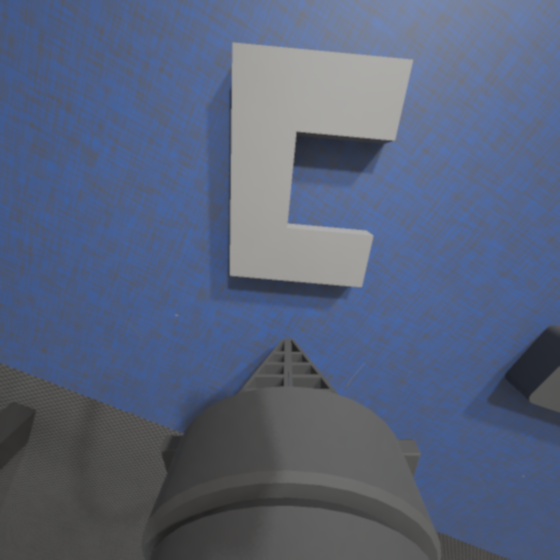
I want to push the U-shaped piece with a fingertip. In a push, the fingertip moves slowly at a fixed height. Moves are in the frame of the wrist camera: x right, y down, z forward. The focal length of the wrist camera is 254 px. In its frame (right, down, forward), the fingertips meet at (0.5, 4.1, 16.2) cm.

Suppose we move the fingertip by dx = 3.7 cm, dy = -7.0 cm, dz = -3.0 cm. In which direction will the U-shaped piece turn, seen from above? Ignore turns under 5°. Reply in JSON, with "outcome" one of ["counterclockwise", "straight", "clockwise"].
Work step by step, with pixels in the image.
The push goes from (287, 344) to (360, 223).
In the image, it goes mostly up.
The center of mass is at (296, 183).
The push's line passes right of the center of mass.
Pushing up, right of the center of mass, turns it counterclockwise.
Answer: {"outcome": "counterclockwise"}
